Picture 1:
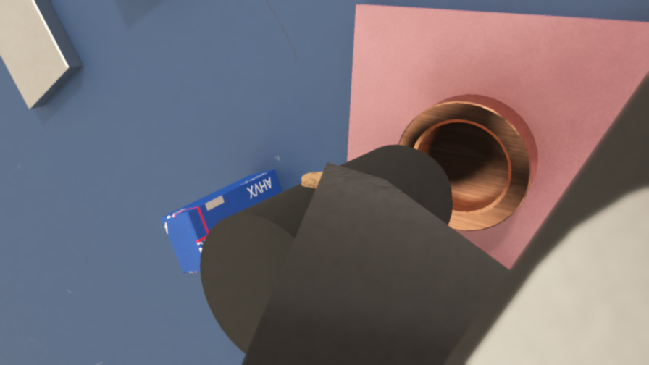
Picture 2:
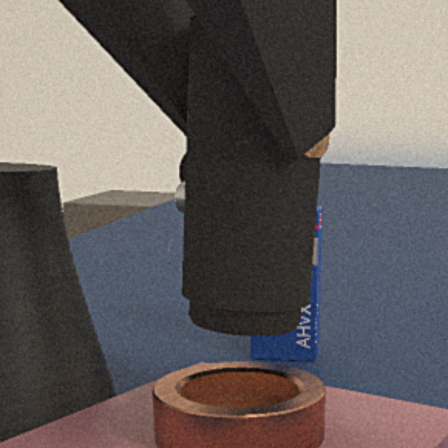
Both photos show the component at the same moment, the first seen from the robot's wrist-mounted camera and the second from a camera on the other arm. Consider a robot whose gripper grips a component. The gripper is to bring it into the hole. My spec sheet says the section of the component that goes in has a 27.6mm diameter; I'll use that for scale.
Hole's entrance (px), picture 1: [458, 169]
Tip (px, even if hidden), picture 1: [408, 191]
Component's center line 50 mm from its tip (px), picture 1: [315, 256]
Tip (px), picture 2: [244, 322]
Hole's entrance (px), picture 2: [240, 385]
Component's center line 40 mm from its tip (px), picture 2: [254, 157]
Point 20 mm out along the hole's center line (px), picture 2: [239, 304]
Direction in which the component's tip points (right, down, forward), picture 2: [-0.10, 0.95, 0.31]
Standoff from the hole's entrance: 13 mm
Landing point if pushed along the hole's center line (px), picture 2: [245, 371]
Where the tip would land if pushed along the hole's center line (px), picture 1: [423, 178]
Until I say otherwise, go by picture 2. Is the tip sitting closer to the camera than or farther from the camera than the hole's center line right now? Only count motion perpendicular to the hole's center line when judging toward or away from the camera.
Farther
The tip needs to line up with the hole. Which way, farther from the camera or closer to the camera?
Closer
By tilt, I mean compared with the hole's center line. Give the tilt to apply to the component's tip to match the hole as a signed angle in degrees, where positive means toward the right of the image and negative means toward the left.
+3°
